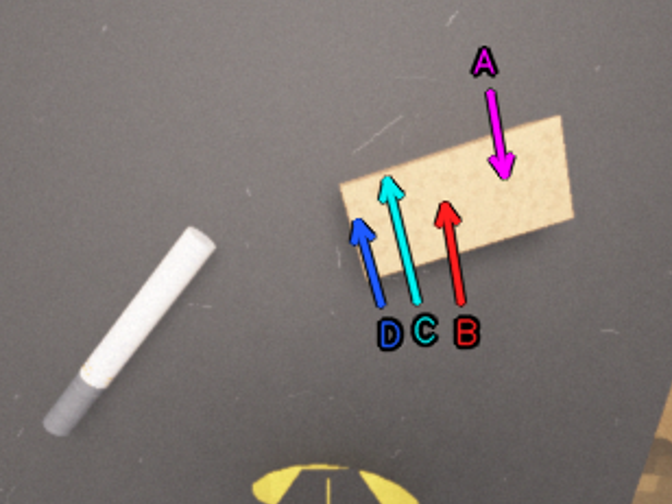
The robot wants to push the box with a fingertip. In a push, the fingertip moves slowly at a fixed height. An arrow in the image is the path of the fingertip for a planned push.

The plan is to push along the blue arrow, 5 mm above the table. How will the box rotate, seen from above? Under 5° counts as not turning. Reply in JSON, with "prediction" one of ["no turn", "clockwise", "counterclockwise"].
{"prediction": "clockwise"}
